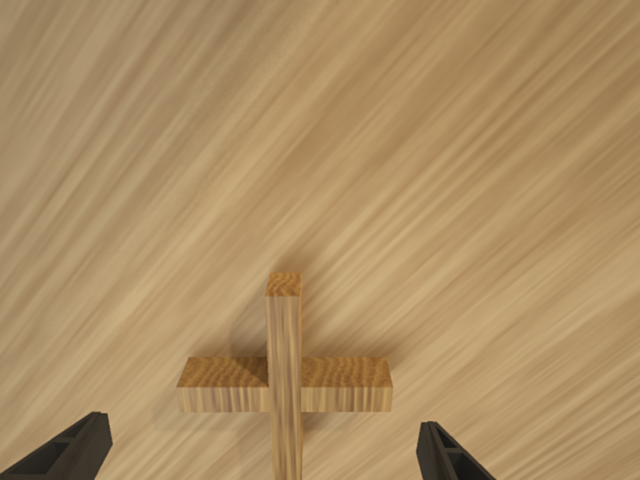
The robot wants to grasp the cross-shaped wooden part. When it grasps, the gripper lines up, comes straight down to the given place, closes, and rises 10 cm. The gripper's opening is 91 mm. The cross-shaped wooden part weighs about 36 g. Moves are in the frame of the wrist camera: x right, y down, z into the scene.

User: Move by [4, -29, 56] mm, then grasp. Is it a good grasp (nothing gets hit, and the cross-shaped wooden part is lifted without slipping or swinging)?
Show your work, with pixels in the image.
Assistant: Open fingertips: [184, 301] and [397, 308]
Their height above the table: 17 mm
Way in: clear.
The fingers overlap it by 5 mm from their tips.
Width at the pads: 13 mm
Once gripped, the pads press on it head-on.
Weight: about 36 g
Center of mass: [286, 383], 47 mm horizontally from the middle of where it's gripped
The pads can hold that.
Answer: Yes

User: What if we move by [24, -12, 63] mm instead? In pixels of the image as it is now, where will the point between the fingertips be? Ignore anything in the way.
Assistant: [339, 341]
